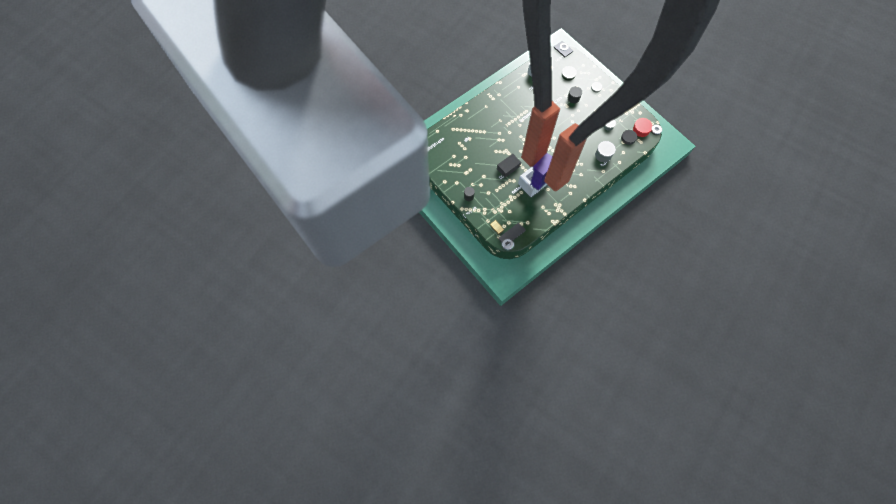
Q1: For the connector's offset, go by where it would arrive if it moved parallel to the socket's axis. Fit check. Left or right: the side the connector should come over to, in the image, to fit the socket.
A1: Left
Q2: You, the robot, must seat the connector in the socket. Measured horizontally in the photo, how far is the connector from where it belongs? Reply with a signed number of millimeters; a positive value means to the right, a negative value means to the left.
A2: +2.0 mm
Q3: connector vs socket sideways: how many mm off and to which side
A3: 2.0 mm, right
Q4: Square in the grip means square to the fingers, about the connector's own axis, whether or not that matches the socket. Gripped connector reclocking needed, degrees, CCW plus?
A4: -9°
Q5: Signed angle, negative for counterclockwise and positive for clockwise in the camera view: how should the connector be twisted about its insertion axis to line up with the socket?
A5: 9°
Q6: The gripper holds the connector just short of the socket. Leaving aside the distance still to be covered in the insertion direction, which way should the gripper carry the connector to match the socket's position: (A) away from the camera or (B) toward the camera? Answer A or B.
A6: A
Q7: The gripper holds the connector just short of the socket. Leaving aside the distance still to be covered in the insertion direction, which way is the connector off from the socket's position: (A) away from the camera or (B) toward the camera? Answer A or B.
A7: B
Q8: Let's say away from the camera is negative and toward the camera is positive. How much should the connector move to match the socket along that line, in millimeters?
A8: -3.7 mm
